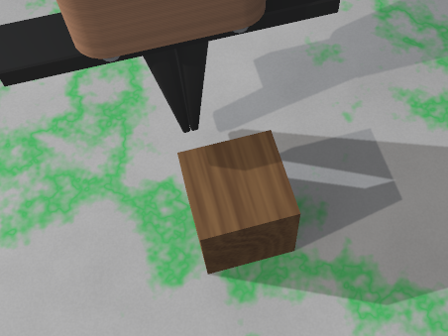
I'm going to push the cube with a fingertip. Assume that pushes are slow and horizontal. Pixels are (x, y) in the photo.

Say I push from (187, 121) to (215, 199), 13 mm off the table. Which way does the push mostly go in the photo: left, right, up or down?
down

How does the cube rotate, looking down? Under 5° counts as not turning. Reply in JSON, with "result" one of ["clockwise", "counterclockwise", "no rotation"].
{"result": "counterclockwise"}
